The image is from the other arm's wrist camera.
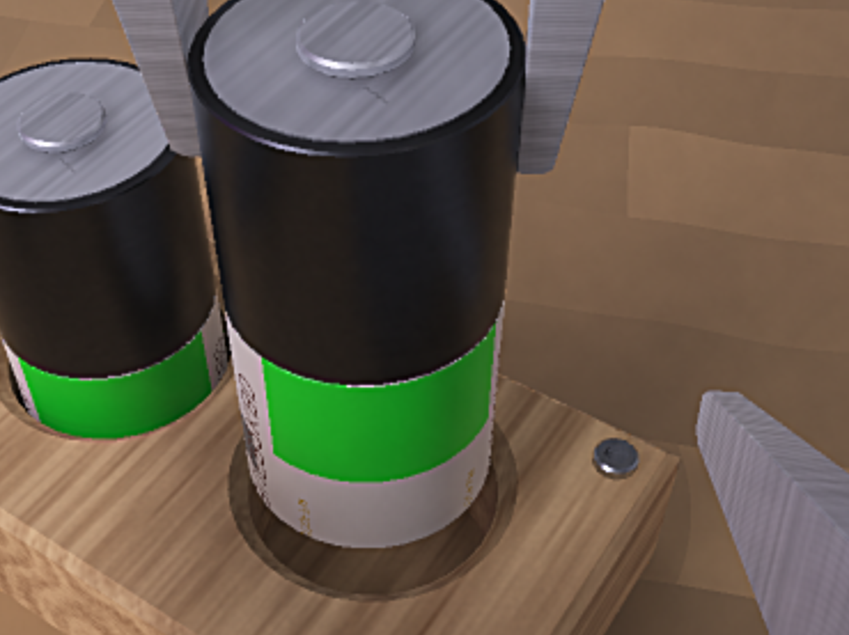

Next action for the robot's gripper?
It's lined up and straight, so slide it straight in.
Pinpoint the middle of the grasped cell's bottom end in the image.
(368, 448)
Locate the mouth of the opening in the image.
(372, 475)
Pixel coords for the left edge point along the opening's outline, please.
(246, 478)
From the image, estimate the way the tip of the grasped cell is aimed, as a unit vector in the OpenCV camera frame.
[0.05, 0.67, 0.74]
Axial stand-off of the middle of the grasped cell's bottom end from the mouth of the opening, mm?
5 mm
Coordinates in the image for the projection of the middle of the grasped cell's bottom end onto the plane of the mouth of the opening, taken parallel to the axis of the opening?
(369, 474)
